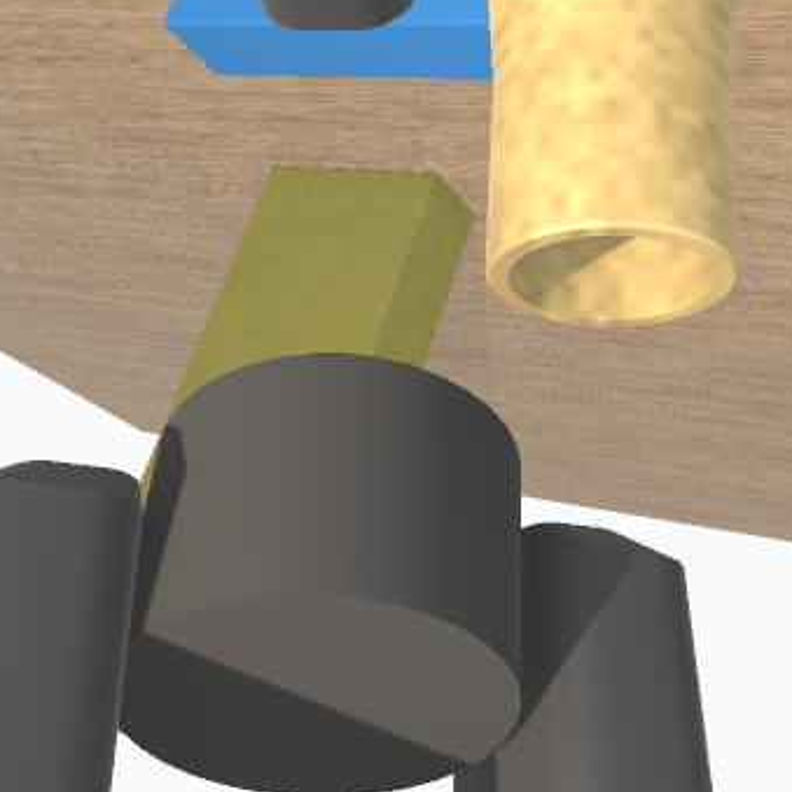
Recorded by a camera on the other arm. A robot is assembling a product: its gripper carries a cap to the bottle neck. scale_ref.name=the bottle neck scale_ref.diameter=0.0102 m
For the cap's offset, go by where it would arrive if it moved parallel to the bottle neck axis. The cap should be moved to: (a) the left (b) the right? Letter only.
b
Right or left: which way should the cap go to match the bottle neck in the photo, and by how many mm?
Right, 11.0 mm
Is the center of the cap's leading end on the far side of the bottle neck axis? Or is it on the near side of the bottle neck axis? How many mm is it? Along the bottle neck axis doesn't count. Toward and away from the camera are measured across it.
11.3 mm to the far side
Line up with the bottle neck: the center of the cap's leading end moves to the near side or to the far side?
Near side
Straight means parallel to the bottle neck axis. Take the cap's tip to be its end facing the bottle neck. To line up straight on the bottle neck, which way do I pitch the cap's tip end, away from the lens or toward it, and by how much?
Toward the lens, 20°
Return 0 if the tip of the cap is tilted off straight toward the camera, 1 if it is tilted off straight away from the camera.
1
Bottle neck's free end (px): x=612, y=280
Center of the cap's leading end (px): x=343, y=466
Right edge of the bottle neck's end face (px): x=737, y=285
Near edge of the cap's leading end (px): x=336, y=348
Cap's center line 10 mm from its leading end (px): x=320, y=668
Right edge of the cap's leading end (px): x=520, y=470
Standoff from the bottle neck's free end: 4.7 mm
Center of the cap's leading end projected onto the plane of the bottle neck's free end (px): x=351, y=368
